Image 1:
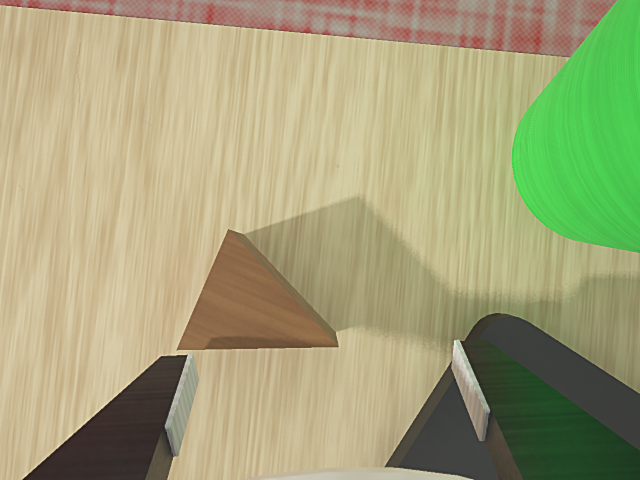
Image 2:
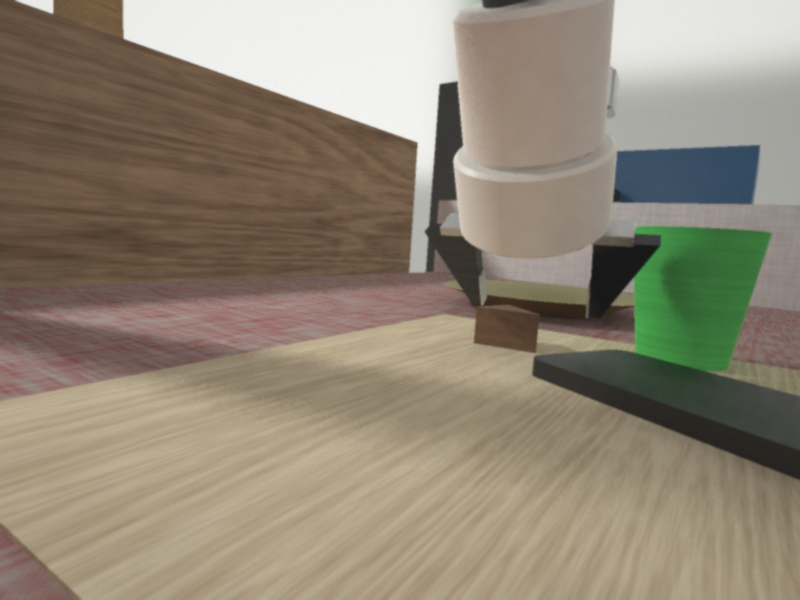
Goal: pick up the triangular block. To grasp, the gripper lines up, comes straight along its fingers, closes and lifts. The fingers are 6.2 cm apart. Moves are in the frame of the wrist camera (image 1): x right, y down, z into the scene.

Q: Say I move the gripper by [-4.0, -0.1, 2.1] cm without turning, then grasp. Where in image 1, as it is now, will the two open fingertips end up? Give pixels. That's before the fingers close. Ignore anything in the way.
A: [75, 343] and [293, 332]

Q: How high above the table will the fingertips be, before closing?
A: 0.8 cm

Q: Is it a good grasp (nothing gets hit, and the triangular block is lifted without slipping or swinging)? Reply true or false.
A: false
